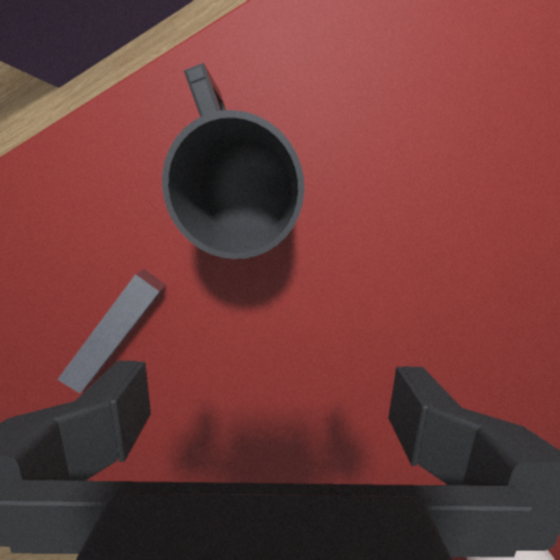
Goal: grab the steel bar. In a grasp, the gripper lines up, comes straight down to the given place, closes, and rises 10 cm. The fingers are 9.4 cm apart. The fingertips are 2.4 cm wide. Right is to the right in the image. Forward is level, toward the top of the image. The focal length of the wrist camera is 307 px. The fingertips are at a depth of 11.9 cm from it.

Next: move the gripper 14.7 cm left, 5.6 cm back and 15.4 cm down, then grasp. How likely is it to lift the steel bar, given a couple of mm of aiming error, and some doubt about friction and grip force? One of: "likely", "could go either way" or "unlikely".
likely

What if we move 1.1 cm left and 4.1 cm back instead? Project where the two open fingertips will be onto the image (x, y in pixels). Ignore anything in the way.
(134, 471) and (355, 474)

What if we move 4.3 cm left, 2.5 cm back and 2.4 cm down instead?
(86, 402) and (281, 405)

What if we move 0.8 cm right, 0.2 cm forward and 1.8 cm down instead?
(182, 358) and (394, 362)

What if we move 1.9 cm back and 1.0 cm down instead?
(163, 412) and (379, 415)

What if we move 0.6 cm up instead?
(142, 397) and (397, 402)

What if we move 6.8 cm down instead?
(194, 317) and (351, 320)
